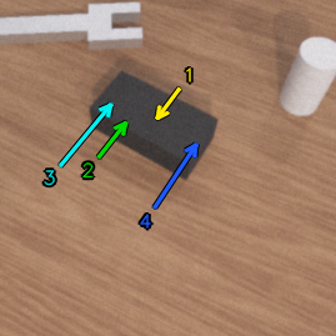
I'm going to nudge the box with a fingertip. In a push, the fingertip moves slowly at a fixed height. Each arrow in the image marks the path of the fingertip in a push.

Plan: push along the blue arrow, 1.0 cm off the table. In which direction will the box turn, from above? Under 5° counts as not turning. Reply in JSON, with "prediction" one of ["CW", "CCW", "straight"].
{"prediction": "CCW"}
